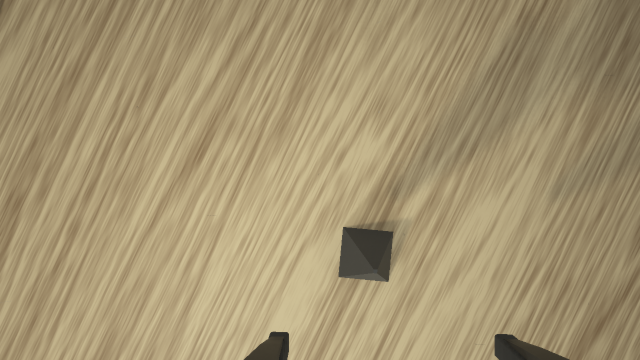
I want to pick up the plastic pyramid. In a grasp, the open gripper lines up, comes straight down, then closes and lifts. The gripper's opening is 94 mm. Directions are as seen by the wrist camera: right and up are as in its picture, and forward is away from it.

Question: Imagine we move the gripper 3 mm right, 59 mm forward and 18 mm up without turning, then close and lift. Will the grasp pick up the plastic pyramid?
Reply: No.
